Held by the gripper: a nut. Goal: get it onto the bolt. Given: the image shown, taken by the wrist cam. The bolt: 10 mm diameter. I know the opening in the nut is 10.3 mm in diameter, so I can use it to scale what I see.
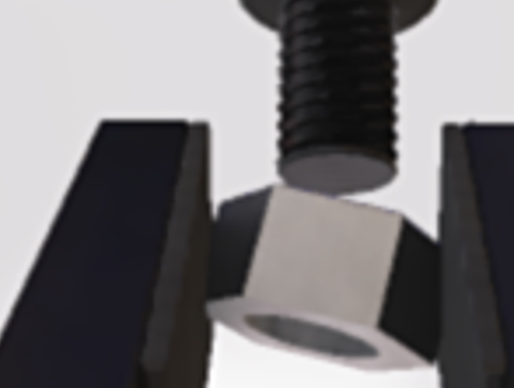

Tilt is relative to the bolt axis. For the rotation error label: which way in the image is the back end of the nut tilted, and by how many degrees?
Left, 14°
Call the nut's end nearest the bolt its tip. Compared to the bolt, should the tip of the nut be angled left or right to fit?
Left.
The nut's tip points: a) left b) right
b
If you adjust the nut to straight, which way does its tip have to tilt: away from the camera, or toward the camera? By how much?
Away from the camera, 3 degrees
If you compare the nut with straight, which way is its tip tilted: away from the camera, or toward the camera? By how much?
Toward the camera, 3 degrees
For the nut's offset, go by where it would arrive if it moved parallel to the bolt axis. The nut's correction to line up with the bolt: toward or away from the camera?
Away
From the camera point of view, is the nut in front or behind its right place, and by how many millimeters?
In front, 4 mm
